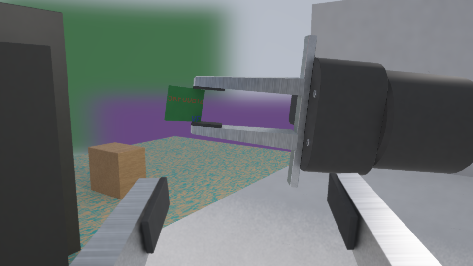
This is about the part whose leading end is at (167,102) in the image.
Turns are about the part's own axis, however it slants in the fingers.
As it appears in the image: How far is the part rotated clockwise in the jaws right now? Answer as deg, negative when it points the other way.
0
